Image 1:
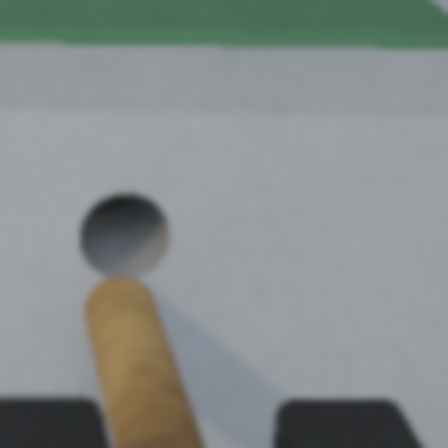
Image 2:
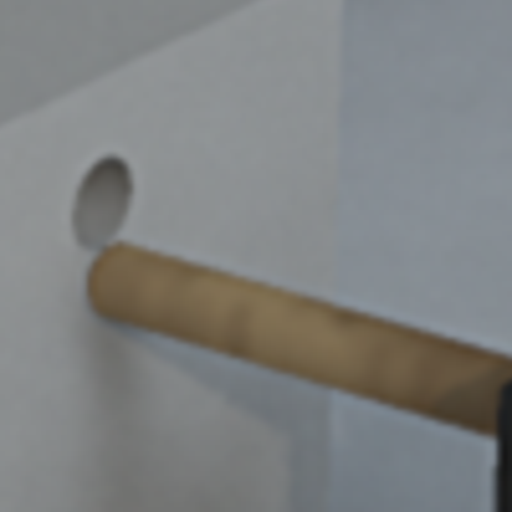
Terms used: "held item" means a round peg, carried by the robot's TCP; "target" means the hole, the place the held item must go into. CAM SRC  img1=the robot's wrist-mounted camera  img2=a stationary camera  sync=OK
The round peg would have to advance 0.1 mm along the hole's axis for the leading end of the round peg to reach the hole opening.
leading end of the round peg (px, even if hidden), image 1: [119, 307]
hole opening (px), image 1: [124, 236]
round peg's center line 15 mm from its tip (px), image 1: [139, 377]
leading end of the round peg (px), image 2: [103, 276]
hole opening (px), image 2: [102, 203]
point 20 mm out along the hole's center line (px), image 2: [347, 273]
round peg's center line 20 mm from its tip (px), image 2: [346, 350]
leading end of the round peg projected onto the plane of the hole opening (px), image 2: [101, 276]
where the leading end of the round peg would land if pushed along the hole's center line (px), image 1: [118, 306]
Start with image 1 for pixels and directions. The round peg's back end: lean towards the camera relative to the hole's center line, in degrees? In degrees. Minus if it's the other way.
0
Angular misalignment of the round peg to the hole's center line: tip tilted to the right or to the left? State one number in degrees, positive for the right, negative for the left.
0
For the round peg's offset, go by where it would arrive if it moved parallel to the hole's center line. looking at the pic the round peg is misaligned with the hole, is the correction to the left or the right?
to the right
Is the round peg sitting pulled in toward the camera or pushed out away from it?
Pushed out away from the camera, 5.2 mm.
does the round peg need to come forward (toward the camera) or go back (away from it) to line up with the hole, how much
forward, 5.2 mm
